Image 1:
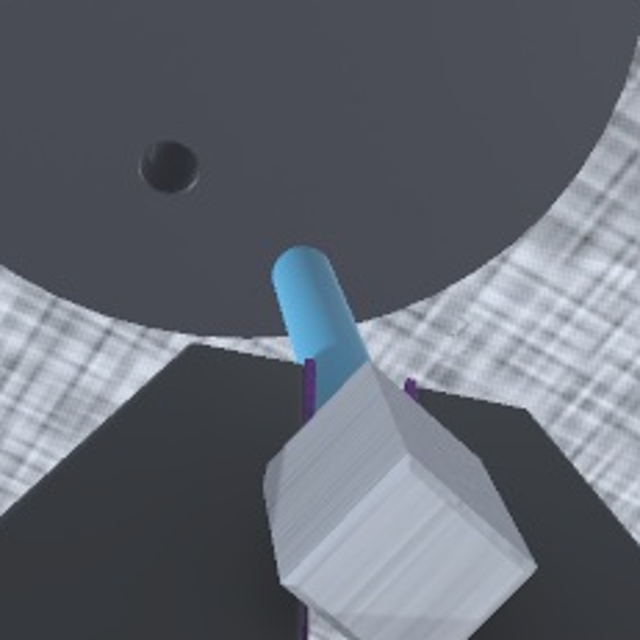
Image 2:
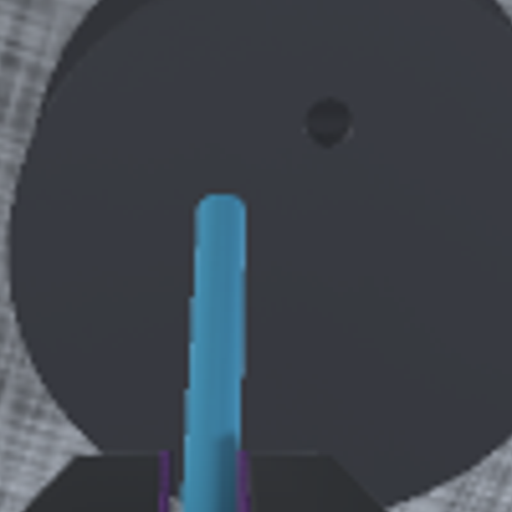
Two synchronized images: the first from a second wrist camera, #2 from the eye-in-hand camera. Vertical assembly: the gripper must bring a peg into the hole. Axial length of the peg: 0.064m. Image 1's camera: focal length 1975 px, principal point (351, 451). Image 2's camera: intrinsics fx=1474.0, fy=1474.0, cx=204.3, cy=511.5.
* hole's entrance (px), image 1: (169, 168)
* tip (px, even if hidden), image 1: (302, 274)
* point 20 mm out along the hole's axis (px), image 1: (147, 293)
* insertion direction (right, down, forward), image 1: [0.01, -0.59, 0.81]
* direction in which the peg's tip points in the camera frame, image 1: [-0.10, -0.30, 0.95]
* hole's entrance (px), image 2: (328, 123)
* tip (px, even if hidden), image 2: (221, 209)
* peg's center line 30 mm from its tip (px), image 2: (212, 447)
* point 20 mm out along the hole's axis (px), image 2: (343, 189)
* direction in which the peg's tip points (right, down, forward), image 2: [0.03, -0.78, 0.62]
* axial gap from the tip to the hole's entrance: 17 mm
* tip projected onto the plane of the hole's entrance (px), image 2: (220, 150)
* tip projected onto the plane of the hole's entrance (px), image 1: (308, 166)

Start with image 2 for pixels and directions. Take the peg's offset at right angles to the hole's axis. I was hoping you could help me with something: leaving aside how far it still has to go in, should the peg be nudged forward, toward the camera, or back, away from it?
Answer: forward

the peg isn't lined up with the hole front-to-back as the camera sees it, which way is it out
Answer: back, away from the camera

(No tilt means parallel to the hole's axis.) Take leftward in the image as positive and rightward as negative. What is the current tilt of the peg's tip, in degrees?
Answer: -5°

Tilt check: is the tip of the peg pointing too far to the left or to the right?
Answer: right

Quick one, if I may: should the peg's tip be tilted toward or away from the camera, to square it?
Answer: Away

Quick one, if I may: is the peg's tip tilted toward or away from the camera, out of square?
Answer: Toward

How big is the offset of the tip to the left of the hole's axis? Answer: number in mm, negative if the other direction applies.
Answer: 12

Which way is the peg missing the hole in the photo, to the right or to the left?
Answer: It's missing it to the left.

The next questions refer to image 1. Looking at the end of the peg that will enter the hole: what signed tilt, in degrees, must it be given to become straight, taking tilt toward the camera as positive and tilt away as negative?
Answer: 19°

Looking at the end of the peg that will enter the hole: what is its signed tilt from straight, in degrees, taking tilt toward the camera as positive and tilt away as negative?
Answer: -19°

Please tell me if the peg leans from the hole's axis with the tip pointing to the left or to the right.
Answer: left

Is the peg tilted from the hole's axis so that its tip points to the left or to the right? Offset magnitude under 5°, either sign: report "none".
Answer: none

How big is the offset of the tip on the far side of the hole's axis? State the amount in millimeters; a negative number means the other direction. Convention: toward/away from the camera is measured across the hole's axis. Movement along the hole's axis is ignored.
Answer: -2

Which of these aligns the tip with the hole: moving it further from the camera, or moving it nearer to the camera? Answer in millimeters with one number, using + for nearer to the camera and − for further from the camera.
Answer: -2
